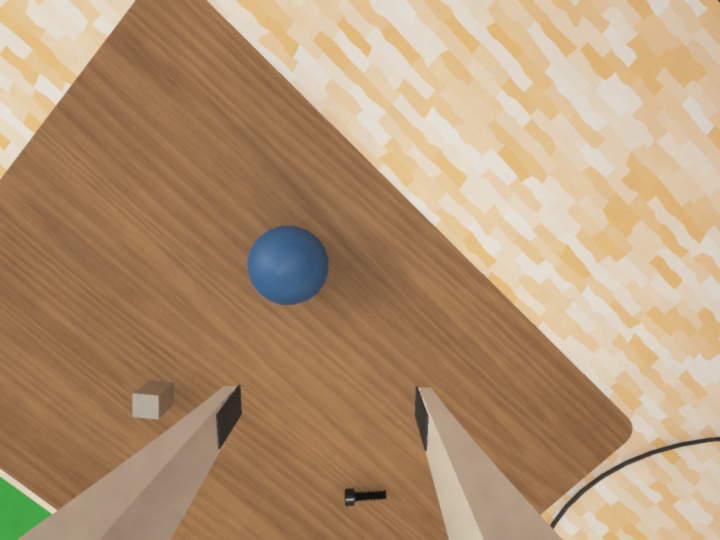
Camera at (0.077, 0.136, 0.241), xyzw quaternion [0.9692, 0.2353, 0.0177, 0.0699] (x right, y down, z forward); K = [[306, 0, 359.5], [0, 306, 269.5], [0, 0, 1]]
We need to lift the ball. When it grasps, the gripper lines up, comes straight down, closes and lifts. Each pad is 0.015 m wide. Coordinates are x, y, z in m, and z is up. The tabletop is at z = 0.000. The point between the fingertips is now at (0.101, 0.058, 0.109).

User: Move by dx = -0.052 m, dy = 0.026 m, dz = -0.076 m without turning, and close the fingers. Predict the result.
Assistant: It's held firmly, and lifts cleanly.

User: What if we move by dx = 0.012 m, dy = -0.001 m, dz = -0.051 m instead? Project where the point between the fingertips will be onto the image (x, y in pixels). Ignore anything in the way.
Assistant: (352, 364)

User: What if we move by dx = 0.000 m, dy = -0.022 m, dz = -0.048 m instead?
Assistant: (320, 386)

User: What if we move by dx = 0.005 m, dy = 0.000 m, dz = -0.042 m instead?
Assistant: (343, 364)

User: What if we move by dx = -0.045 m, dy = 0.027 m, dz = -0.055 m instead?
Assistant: (292, 283)
